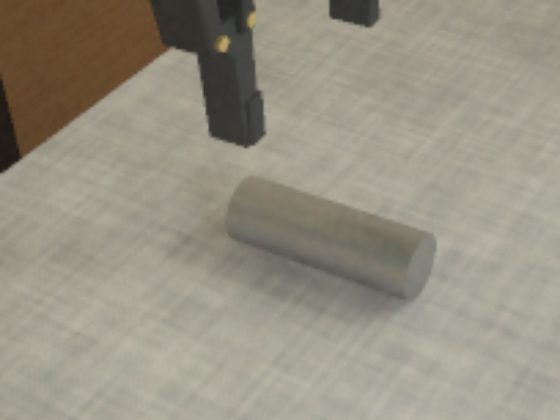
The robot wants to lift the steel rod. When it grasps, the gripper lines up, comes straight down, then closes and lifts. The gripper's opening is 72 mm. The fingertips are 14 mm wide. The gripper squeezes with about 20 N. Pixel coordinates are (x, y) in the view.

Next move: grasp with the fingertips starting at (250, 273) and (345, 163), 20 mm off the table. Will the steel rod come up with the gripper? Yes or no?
No
